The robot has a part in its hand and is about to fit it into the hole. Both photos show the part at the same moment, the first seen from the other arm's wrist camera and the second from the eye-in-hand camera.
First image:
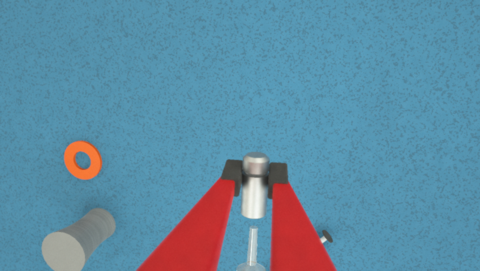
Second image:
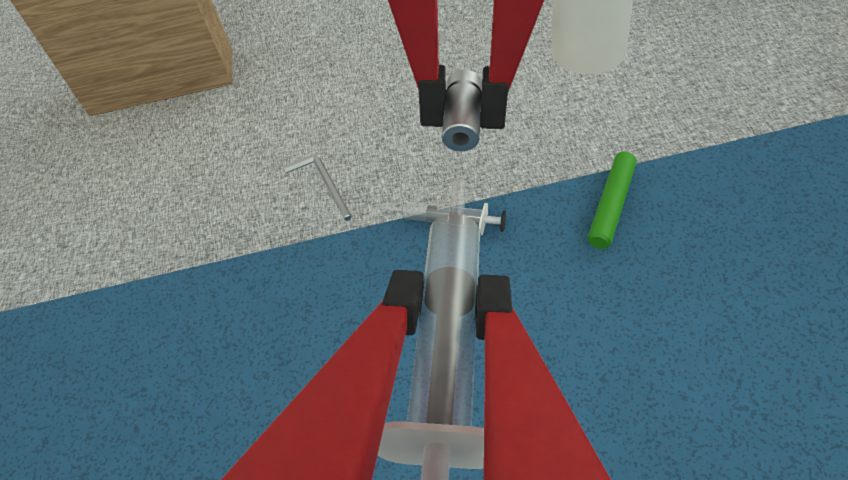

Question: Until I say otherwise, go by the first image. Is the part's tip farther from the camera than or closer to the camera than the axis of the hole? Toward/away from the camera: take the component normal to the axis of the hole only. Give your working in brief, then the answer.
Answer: The first image: tip at (253, 227), hole at (253, 213)
The second image: tip at (458, 183), hole at (460, 139)
Let g be the gap along the axis, d the offset away from the first image's camera, and s the offset to the right in the first image
s ≈ 0.5 mm
In the first image it looks 6.3 mm out along the axis: 0.89 g - 0.47 d = 6.3
In the second image it looks 12.7 mm out along the axis: 0.69 g + 0.72 d = 12.7
Solving: g = 10.9 mm, d = 7.2 mm
Answer: farther
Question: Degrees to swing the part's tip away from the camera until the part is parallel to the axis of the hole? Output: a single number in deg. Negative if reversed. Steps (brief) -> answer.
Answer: Tip at (253, 227)
20 mm back along its center line: (251, 268)
If it were straight, that would be at (251, 264)
The difference has a component of 3.5 px closer to the camera
At about 1.31 px/mm, that's 3.5 / 1.31 = 2.7 mm
Its tail end leans asin(2.7 / 20) = 8° that way, so its tip points farther from the camera
Answer: -8
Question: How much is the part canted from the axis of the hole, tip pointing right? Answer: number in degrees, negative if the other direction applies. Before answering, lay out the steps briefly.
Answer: Tip at (253, 227)
20 mm back along its center line: (251, 268)
If it were straight, that would be at (251, 264)
The difference has a component of 0.3 px left
At about 2.14 px/mm, that's 0.3 / 2.14 = 0.1 mm
Its tail end leans asin(0.1 / 20) = 0° that way
Answer: 0
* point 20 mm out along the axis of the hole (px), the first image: (251, 253)
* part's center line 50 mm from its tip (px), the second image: (447, 318)
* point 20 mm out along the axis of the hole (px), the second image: (456, 189)
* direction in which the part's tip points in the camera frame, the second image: [0.08, -0.70, 0.71]
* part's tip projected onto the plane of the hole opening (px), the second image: (460, 156)
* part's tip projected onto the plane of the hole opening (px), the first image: (254, 205)
